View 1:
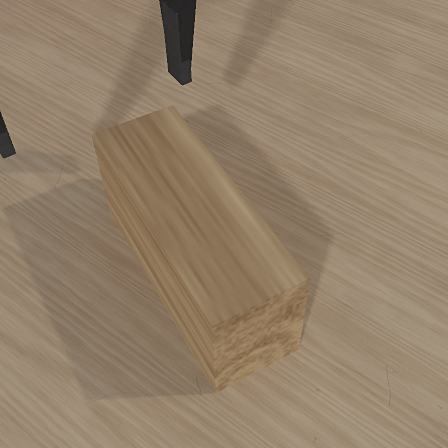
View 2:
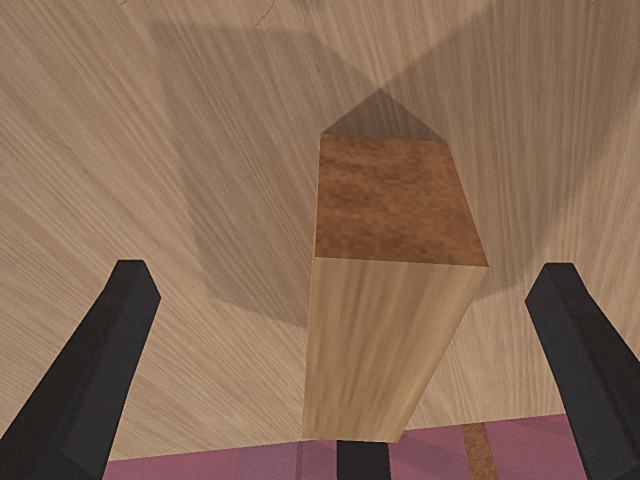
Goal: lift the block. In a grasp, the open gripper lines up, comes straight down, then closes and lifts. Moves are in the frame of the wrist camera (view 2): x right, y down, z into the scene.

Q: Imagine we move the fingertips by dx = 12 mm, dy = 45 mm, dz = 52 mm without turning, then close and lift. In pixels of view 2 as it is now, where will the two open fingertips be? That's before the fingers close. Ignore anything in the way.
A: (243, 388) and (493, 392)

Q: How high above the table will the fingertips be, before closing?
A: 65 mm

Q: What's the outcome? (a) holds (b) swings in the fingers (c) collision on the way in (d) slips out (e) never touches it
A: e

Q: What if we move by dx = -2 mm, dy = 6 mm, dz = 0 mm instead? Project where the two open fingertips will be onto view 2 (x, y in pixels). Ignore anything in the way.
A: (145, 305) and (524, 309)

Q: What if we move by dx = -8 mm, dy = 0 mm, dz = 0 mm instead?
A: (122, 279) and (500, 282)
